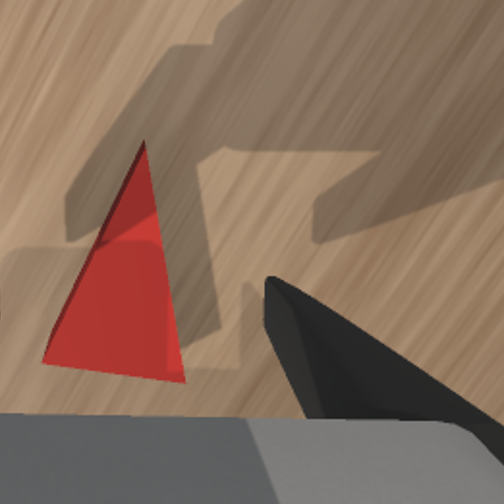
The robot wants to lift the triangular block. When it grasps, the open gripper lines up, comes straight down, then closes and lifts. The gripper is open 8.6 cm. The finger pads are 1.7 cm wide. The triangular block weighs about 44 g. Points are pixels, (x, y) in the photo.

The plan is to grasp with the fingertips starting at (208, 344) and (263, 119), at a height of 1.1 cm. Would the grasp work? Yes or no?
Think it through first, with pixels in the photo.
Way in: a finger hits the triangular block at (183, 370).
Answer: No
